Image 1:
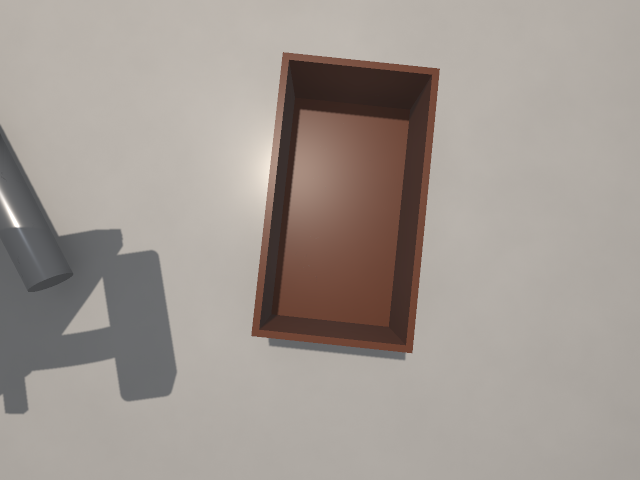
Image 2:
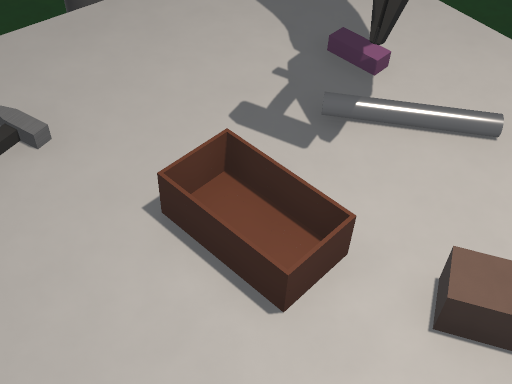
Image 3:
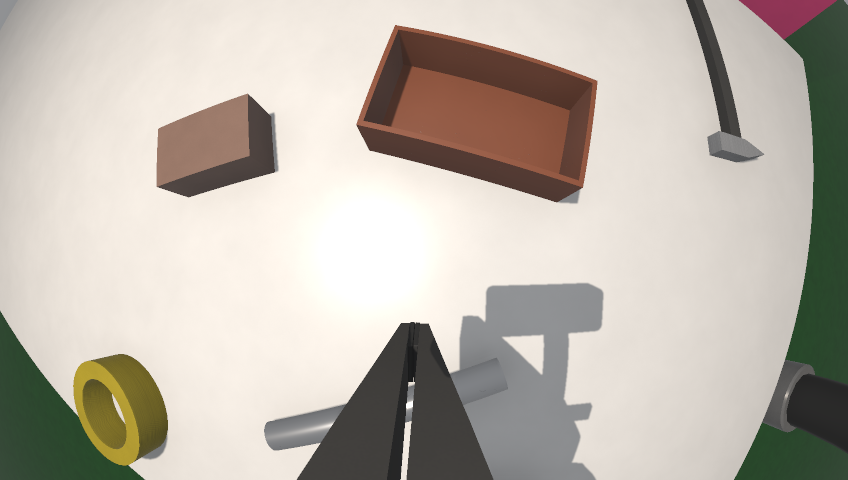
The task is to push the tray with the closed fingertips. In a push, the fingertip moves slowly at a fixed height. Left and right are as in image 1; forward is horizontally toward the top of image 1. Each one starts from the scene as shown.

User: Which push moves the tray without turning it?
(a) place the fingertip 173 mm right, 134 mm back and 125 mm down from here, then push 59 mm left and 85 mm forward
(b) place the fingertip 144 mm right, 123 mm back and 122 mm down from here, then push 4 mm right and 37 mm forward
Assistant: (b)

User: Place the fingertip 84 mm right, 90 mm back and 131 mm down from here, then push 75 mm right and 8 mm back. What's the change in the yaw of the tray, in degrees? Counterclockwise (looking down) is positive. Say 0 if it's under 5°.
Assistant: 30

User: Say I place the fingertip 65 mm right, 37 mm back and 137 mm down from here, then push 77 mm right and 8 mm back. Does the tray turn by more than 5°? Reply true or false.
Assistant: true

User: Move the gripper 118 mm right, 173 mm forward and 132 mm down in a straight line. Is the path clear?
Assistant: No.

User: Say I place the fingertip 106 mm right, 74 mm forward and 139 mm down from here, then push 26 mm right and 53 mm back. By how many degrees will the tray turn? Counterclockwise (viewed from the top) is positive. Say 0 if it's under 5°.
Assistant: -15

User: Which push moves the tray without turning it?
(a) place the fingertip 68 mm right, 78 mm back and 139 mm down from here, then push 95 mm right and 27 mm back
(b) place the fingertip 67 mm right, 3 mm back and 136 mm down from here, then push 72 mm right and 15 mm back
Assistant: (b)

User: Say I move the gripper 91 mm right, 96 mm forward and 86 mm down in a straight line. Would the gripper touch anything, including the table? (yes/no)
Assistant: no

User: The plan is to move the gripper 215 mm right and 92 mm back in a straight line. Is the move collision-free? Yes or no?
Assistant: Yes
